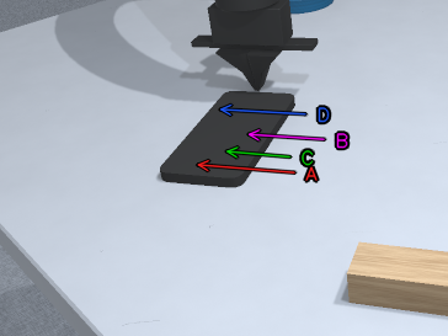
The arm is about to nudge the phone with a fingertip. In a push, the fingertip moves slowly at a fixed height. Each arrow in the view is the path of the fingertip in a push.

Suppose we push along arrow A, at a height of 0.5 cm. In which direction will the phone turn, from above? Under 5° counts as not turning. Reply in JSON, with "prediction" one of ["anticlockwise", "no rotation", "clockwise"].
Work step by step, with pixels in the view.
The push goes from [294, 172] to [198, 164].
In the view, it goes mostly left.
The center of mass is at [232, 134].
The push's line passes below the center of mass.
Pushing left, below the center of mass, turns it clockwise.
Answer: {"prediction": "clockwise"}
